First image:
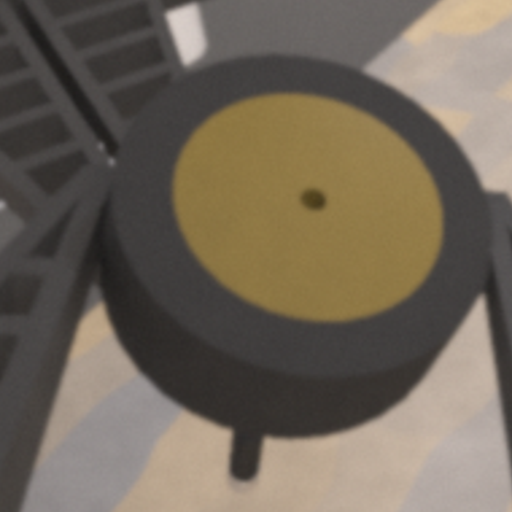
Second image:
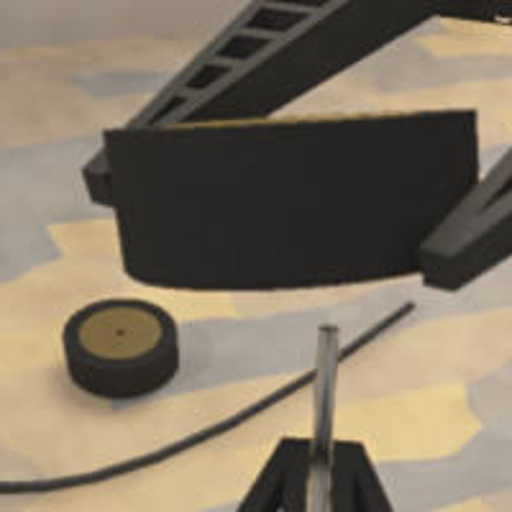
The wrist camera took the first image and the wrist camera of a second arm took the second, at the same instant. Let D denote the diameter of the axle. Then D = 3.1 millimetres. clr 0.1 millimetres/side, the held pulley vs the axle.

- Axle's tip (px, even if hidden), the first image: (261, 325)
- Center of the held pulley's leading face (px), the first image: (282, 275)
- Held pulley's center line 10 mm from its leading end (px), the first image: (298, 235)
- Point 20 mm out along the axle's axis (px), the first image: (270, 258)
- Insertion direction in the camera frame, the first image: [-0.20, 0.55, 0.81]
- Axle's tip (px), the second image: (329, 326)
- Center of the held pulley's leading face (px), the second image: (307, 258)
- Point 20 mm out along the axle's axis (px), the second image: (338, 182)
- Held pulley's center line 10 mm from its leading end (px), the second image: (300, 183)
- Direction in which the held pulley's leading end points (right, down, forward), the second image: [0.05, 0.95, 0.30]
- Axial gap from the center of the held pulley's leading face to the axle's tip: 10 mm
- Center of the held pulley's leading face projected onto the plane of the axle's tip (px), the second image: (304, 327)
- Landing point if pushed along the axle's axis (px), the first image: (277, 305)
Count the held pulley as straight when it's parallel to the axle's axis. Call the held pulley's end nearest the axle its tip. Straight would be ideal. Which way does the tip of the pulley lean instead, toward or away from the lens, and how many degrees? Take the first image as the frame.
Toward the lens, 4.5°
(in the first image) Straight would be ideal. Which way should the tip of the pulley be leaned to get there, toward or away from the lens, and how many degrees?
Away from the lens, 4.5°
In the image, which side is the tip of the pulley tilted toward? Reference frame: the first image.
Left
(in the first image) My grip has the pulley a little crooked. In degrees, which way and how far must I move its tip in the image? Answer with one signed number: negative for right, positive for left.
-7.6°
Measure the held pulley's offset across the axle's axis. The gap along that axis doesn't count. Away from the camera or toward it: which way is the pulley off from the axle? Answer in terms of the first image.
away
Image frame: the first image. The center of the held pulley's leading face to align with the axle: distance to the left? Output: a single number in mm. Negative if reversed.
+2
